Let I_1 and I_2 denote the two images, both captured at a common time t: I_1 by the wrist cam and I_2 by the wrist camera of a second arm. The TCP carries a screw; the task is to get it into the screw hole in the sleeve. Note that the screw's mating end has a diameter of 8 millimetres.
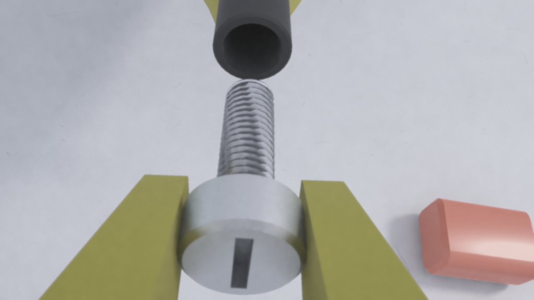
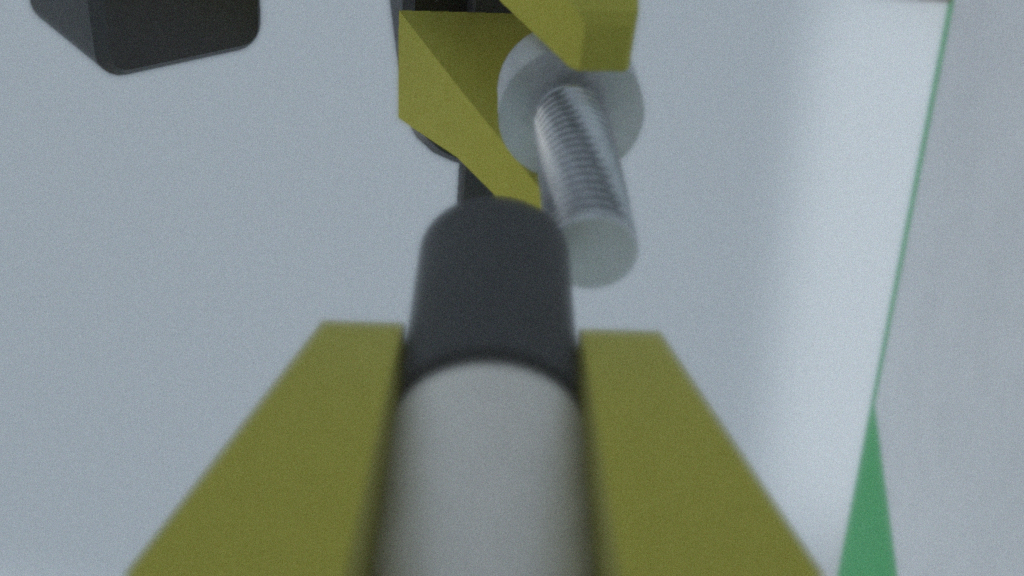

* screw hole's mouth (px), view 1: [252, 50]
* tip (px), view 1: [250, 97]
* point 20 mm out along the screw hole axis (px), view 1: [248, 141]
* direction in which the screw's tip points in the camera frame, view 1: [0.01, -0.69, 0.72]
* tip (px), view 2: [593, 254]
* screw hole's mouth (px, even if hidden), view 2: [494, 257]
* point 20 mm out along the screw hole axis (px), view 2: [498, 139]
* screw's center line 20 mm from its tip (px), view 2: [574, 137]
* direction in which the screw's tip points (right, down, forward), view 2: [0.02, 0.62, -0.79]
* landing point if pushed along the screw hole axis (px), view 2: [594, 263]
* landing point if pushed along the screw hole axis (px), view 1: [250, 92]

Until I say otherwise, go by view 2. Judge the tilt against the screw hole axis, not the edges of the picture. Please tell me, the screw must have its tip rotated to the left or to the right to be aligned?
To the left.

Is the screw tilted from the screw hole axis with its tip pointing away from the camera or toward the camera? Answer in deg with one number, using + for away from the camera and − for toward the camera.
1
